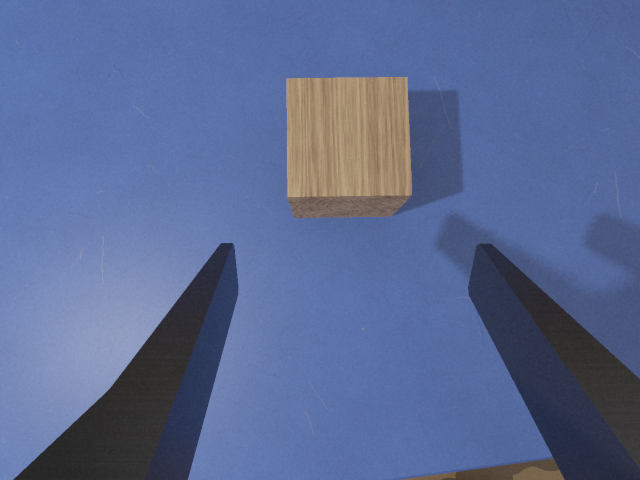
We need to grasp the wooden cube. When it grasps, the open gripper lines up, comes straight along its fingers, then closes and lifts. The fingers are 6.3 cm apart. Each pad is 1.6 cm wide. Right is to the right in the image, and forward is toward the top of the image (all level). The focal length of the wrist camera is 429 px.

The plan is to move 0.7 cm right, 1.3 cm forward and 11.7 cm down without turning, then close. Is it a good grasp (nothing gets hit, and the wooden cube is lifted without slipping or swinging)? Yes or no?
No

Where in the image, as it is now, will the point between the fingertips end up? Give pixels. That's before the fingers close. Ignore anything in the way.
[348, 254]

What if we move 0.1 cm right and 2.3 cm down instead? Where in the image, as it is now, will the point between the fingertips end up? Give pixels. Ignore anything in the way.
[352, 270]

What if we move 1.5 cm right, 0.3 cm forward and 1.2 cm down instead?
[400, 259]

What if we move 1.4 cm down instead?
[350, 270]

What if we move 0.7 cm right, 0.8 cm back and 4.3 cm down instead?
[364, 295]

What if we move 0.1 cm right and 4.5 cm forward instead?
[357, 106]

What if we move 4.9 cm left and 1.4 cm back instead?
[167, 320]

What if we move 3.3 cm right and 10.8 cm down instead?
[399, 278]
